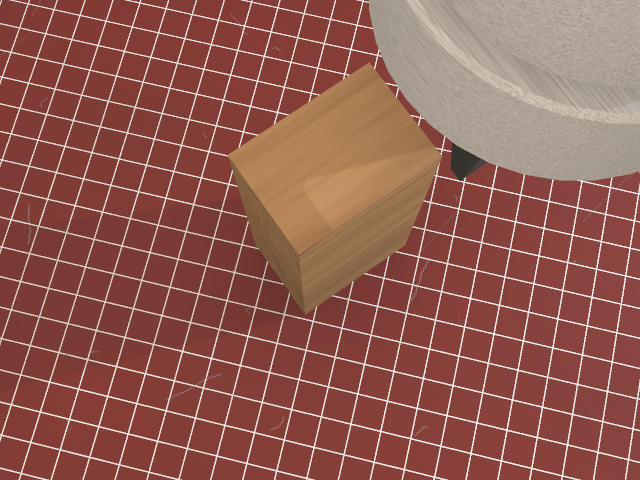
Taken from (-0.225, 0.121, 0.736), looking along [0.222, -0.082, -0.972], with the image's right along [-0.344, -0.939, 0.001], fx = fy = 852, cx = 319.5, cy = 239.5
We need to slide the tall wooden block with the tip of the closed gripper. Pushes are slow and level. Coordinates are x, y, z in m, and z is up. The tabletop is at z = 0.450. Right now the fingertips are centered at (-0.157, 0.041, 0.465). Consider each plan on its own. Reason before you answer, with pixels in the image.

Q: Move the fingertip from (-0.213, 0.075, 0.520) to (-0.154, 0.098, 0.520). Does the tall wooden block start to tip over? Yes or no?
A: Center of mass: (332, 208)
Path: (472, 337) to (307, 157)
The push is 0.070 m up, and the edge of the base is 0.015 m past the center of mass.
Tipping takes table friction over about 0.2, and most tables have more.
Answer: Yes

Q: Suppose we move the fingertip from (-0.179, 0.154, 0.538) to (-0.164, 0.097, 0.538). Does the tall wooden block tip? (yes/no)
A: Center of mass: (332, 208)
Path: (116, 308) to (324, 169)
The push is 0.088 m up, and the edge of the base is 0.021 m past the center of mass.
Tipping takes table friction over about 0.2, and most tables have more.
Answer: yes

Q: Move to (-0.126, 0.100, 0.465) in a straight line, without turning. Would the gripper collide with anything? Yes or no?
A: Path of the gripper's tip: (471, 165) to (274, 142)
Height above the table: 0.015 m to 0.015 m
After 0.025 m, a finger hits the tall wooden block at (381, 80).
Answer: Yes
